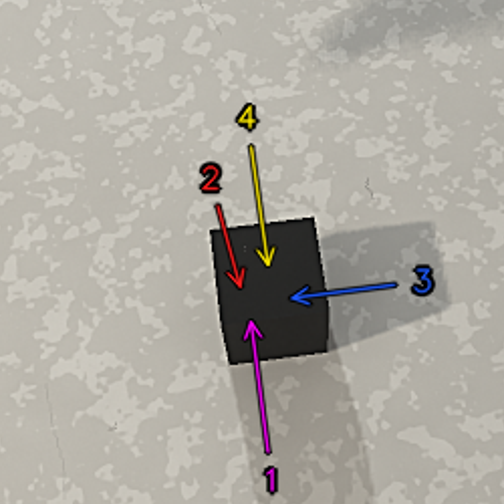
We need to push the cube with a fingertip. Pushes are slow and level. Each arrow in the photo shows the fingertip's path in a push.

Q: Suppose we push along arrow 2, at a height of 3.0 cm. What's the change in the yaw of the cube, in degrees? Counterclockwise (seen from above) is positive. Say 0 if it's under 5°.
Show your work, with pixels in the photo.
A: The push goes from [217, 205] to [239, 286].
In the photo, it goes mostly down.
The center of mass is at [270, 293]. Projected to the push's height, it's at [269, 281].
The push's line passes left of the center of mass.
Pushing down, left of the center of mass, turns it counterclockwise.
Answer: 31
